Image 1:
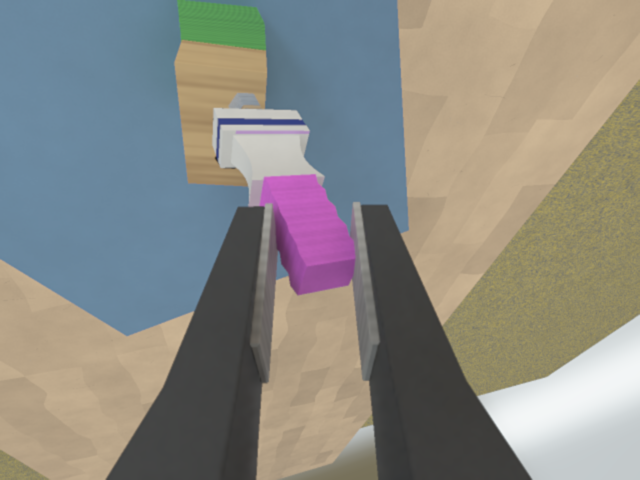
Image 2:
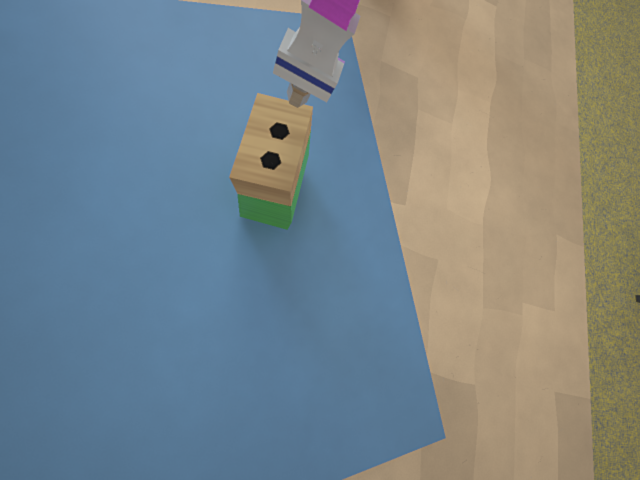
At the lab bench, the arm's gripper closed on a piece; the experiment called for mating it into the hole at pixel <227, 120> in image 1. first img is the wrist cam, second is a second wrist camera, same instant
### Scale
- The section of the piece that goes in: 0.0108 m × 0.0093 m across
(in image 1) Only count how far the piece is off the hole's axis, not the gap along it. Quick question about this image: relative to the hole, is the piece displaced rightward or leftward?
It's displaced rightward.
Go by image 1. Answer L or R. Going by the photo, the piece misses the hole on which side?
R
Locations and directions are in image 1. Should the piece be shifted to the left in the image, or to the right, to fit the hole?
It should be shifted to the left.
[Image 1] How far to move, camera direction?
13 mm away from the camera.
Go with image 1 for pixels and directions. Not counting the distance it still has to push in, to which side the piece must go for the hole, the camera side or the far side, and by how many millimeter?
To the far side, 13 mm.
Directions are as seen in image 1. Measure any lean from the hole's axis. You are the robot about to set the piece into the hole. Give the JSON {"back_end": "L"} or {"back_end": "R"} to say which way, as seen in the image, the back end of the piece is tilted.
{"back_end": "R"}
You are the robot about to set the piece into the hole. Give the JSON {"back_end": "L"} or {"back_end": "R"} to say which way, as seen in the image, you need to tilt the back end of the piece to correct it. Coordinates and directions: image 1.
{"back_end": "L"}
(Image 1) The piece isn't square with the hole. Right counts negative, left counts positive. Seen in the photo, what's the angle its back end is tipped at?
-15°
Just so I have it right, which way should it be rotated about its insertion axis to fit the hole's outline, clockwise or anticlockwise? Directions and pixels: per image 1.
Anticlockwise
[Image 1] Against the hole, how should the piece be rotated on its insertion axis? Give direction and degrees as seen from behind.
Anticlockwise 4°
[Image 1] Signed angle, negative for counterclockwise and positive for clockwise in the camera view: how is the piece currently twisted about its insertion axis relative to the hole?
4°
